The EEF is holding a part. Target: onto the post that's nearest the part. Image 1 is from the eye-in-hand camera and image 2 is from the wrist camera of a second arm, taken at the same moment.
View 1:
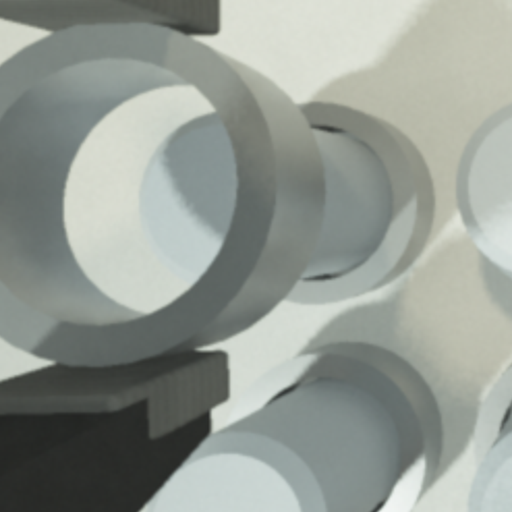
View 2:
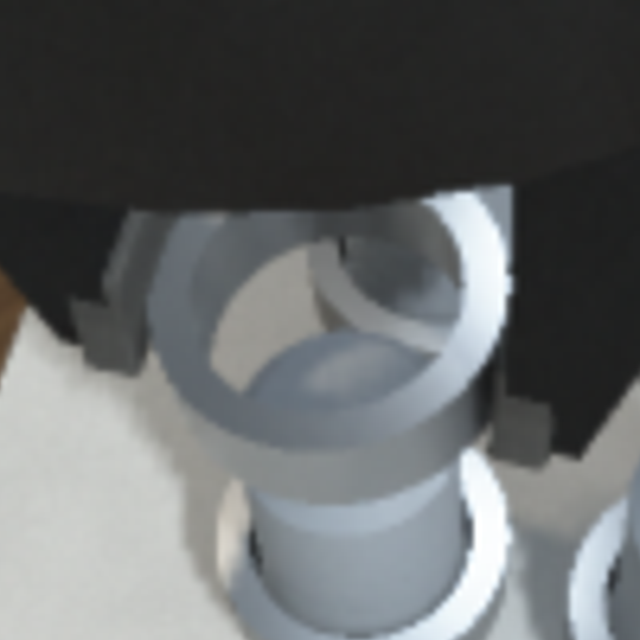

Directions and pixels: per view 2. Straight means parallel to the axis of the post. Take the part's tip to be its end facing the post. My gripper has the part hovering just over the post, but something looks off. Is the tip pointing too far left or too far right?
Too far right.
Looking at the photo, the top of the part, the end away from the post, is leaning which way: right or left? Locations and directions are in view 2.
left
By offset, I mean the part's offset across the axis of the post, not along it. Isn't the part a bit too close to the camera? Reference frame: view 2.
No
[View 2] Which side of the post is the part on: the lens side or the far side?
the far side
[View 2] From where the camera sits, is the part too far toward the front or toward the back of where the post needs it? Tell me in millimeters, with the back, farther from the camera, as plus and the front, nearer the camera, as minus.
+1.6 mm
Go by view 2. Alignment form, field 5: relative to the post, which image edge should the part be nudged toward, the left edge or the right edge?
Left edge
